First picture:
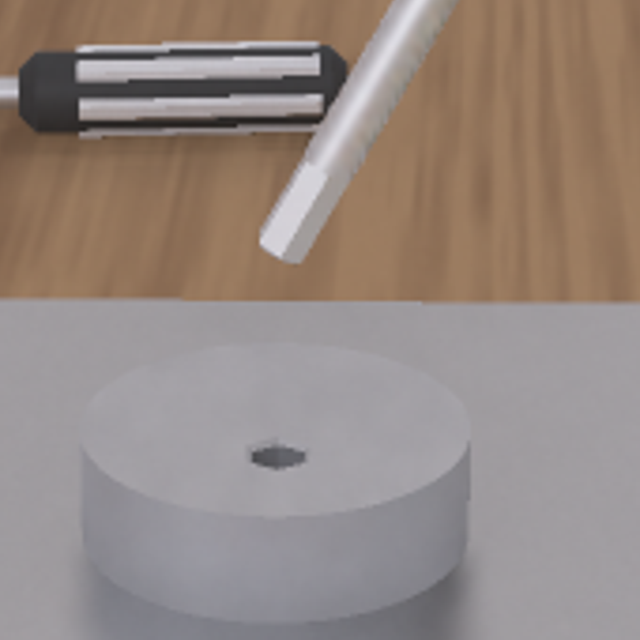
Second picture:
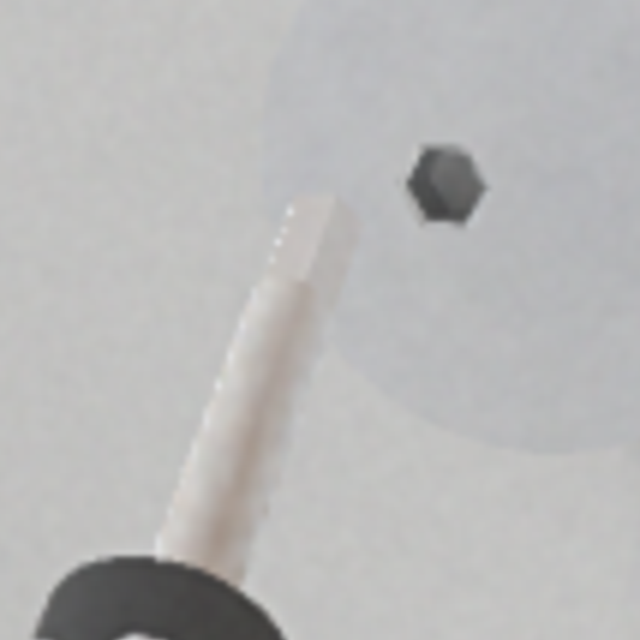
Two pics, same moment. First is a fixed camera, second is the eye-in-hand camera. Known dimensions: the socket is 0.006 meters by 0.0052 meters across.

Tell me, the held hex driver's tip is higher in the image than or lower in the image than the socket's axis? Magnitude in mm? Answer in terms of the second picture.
0 mm
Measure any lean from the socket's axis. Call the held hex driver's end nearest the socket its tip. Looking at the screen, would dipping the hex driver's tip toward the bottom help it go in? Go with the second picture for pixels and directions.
Yes
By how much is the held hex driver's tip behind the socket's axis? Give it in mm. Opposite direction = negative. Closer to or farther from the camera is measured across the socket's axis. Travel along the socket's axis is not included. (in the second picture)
+1
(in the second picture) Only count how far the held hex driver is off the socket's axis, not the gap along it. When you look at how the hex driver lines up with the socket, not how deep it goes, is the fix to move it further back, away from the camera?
No
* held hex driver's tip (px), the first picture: (278, 251)
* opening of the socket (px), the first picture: (278, 453)
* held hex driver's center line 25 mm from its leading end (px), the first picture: (404, 36)
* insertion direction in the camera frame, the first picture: [0.00, 0.90, 0.43]
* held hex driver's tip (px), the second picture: (325, 219)
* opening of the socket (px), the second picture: (443, 187)
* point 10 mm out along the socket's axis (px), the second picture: (401, 201)
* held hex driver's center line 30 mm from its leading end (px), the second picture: (218, 512)
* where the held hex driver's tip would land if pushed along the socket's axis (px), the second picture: (427, 186)
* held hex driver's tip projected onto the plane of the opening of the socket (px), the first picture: (278, 458)
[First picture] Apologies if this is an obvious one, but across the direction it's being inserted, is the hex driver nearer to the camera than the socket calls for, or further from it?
nearer
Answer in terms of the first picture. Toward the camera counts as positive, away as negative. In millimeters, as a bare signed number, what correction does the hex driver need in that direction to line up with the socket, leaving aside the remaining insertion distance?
-1
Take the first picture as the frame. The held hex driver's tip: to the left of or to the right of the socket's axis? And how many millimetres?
0 mm
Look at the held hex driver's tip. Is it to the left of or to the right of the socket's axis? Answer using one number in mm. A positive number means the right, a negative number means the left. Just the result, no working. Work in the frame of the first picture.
0
